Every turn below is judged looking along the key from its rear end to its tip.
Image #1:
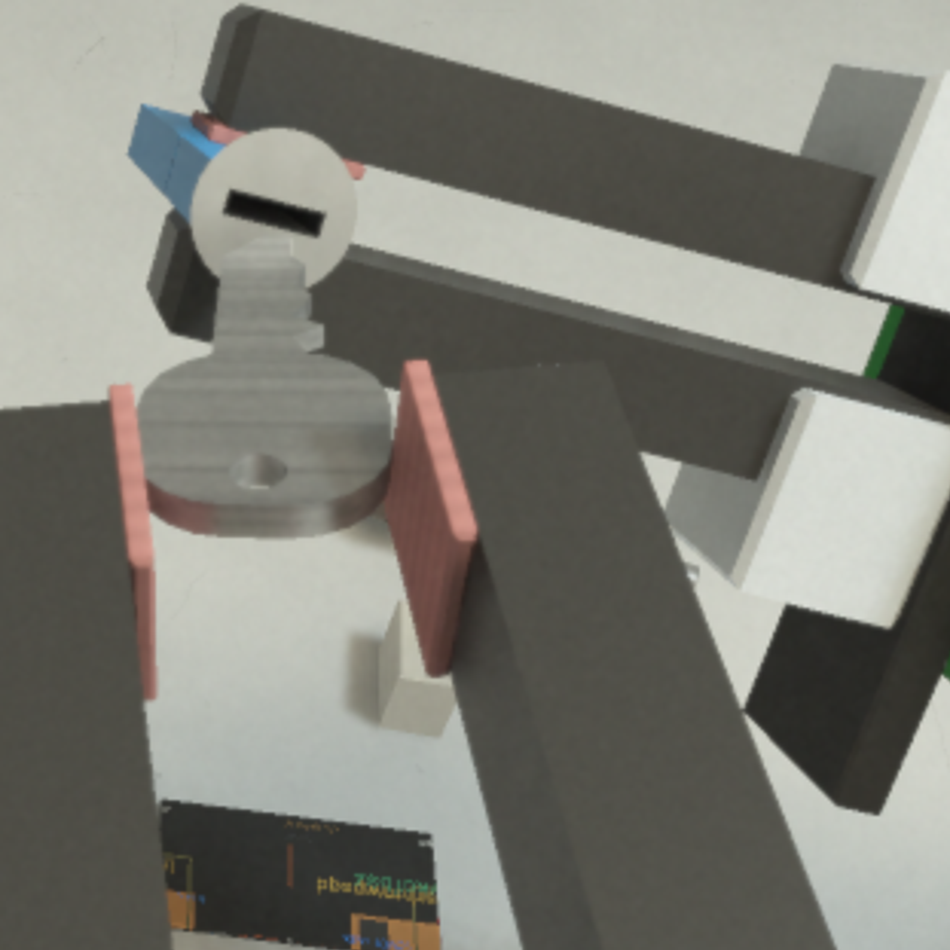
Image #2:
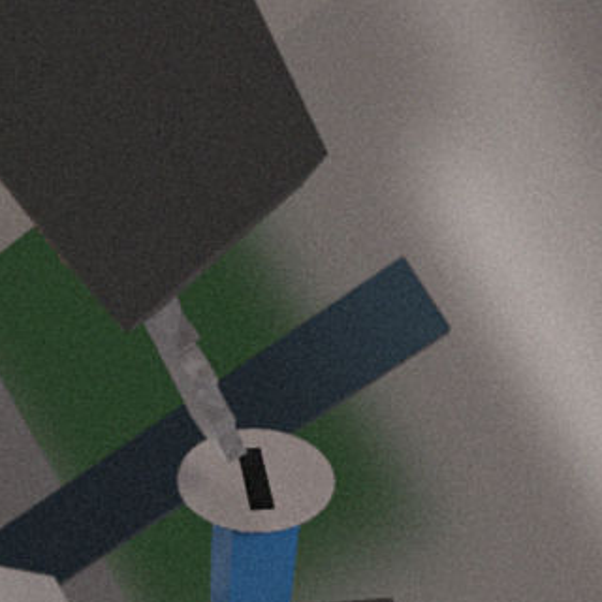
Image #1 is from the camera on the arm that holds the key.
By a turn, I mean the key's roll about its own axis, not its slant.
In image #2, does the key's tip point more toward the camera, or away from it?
Away
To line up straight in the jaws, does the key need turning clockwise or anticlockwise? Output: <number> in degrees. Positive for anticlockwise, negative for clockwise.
-2
